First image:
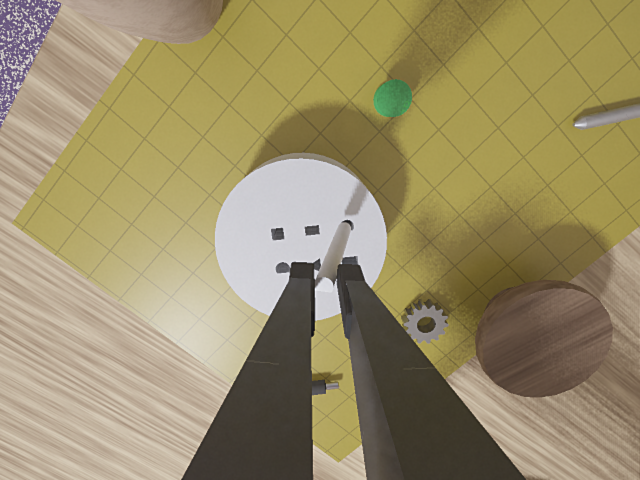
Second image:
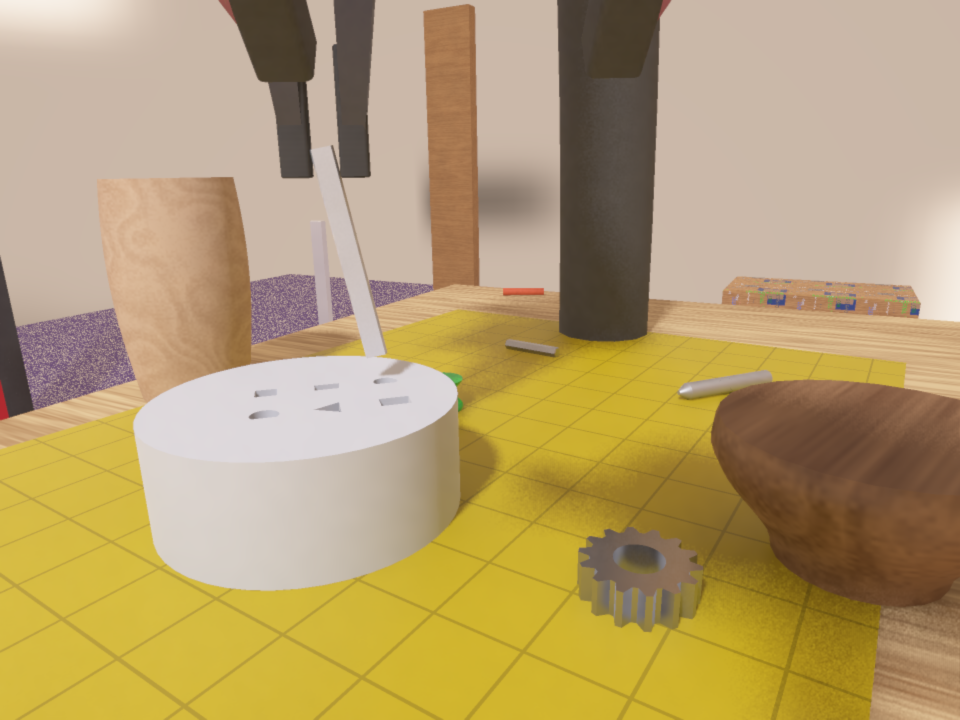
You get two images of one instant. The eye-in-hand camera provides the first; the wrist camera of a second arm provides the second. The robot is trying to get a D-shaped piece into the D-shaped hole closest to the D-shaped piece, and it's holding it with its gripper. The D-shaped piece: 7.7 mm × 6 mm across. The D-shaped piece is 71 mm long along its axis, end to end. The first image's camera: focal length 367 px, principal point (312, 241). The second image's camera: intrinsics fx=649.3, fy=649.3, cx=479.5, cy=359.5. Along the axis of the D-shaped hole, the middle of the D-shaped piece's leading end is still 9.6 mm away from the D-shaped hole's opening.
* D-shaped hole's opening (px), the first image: (346, 226)
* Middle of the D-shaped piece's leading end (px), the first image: (344, 228)
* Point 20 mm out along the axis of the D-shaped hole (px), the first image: (350, 237)
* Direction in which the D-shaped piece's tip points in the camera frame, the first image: [0.19, -0.34, 0.92]
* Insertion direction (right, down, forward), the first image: [0.00, -0.31, 0.95]
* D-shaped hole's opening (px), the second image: (385, 380)
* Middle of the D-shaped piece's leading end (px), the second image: (376, 354)
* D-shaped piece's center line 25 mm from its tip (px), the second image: (358, 286)
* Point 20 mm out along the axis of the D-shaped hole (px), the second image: (381, 326)
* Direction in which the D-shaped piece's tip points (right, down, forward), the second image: [0.20, 0.92, 0.33]
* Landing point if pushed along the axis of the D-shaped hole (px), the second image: (378, 380)
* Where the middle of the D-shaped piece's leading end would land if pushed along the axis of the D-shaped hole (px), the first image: (342, 224)

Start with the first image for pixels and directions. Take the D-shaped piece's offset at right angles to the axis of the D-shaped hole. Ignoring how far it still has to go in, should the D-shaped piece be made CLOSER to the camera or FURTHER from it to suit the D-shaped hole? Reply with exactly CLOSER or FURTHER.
FURTHER

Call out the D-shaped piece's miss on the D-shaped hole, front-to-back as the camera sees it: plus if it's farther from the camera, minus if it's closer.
-2.1 mm

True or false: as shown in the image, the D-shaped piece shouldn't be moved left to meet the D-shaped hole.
True

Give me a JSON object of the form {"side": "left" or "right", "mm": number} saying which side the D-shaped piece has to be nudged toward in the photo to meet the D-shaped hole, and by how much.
{"side": "right", "mm": 1.8}

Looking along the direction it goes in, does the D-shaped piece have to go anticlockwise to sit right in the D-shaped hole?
Yes

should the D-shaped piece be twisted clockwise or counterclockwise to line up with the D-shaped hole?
counterclockwise

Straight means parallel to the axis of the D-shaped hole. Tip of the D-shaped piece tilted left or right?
Right
